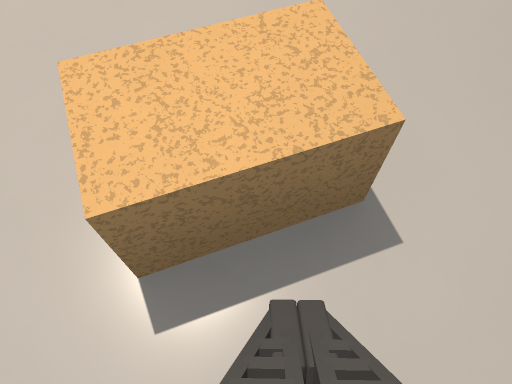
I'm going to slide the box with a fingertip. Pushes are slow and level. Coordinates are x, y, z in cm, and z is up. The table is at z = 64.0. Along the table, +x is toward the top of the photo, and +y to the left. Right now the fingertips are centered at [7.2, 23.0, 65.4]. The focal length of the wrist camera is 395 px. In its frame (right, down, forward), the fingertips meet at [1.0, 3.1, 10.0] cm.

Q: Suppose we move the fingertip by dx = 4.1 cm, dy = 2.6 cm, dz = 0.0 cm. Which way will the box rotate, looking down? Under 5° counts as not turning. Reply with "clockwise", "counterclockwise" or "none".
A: clockwise

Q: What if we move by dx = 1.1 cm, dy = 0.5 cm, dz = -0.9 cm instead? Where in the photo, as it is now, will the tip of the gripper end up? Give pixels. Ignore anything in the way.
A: [272, 281]

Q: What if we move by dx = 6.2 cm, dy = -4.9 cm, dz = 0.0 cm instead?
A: [436, 120]

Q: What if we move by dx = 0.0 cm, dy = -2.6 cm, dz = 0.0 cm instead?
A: [400, 315]

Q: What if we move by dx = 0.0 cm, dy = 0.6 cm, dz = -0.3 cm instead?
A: [272, 317]

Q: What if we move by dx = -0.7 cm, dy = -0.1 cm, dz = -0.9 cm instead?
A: [298, 347]

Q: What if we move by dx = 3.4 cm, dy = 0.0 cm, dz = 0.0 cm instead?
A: [290, 195]

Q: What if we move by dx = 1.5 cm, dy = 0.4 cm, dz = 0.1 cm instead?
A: [280, 256]
